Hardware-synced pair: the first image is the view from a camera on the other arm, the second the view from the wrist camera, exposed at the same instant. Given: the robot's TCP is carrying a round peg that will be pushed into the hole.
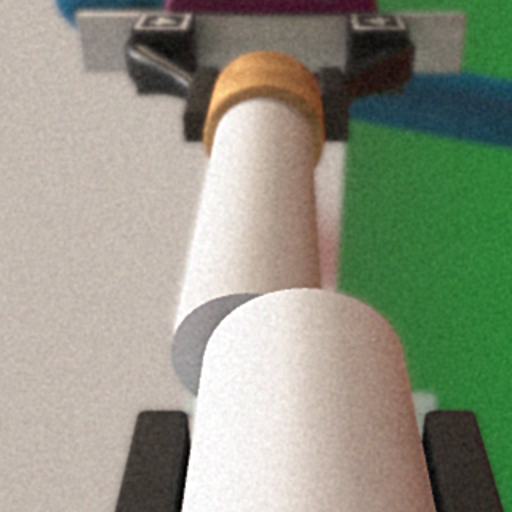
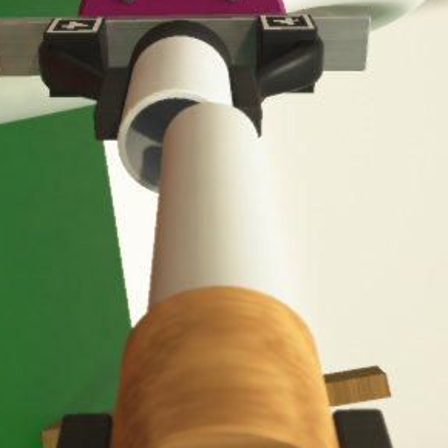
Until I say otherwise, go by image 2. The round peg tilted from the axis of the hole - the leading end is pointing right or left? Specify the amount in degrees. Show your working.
Leading end at (210, 146)
50 mm back along its center line: (216, 280)
If it were straight, that would be at (217, 278)
The difference has a component of 0.9 px left
At about 6.05 px/mm, that's 0.9 / 6.05 = 0.1 mm
Its back end leans asin(0.1 / 50) = 0° that way
Final answer: 0°
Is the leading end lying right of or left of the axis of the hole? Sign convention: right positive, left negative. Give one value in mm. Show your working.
Leading end at (210, 146), hole at (177, 145)
Gap along the axis ≈ 1.6 mm
Pushed straight in, it lands at (210, 143)
Its miss has a component of 33.7 px right
Scale that way ≈ 4.31 px/mm
Offset = 33.7 / 4.31 = 7.8 mm
Final answer: 7.8
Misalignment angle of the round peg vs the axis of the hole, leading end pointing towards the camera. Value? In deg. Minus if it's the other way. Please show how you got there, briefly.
Leading end at (210, 146)
50 mm back along its center line: (216, 280)
If it were straight, that would be at (217, 278)
The difference has a component of 2.3 px farther from the camera
At about 4.97 px/mm, that's 2.3 / 4.97 = 0.5 mm
Its back end leans asin(0.5 / 50) = 1° that way, so its leading end points closer to the camera
Final answer: 1
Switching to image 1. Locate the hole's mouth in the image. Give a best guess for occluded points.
(304, 367)
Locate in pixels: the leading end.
(248, 356)
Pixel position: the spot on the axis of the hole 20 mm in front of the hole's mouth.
(301, 278)
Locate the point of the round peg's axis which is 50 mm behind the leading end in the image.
(261, 182)
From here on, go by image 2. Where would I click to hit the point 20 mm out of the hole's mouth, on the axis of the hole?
(174, 188)
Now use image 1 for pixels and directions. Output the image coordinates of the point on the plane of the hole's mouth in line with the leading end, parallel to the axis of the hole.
(247, 364)
